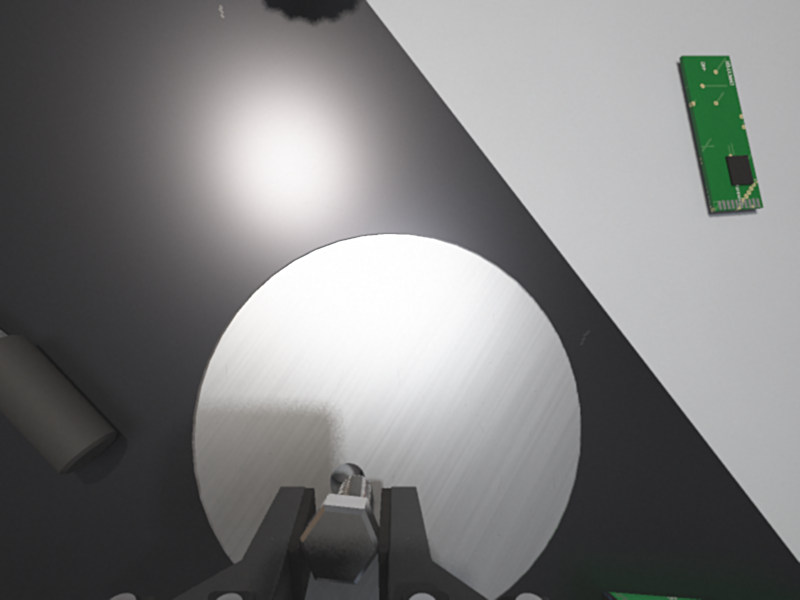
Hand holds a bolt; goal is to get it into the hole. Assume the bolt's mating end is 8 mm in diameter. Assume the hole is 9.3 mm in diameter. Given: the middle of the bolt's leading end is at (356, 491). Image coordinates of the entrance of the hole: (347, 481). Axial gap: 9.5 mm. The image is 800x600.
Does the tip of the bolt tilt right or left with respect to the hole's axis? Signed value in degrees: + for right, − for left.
8.6

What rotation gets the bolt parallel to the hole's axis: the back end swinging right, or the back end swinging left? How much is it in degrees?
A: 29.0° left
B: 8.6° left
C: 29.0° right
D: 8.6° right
D

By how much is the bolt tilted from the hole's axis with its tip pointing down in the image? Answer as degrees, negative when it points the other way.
-0.9

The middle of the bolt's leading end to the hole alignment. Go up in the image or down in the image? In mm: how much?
Down, 0.1 mm

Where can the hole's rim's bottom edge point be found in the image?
(347, 500)

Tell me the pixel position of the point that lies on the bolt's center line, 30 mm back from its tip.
(339, 545)

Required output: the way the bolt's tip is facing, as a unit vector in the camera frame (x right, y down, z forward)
[0.00, 0.13, 0.99]

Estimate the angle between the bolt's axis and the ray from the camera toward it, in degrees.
17.4°

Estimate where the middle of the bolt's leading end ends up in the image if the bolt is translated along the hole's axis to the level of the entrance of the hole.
(354, 480)
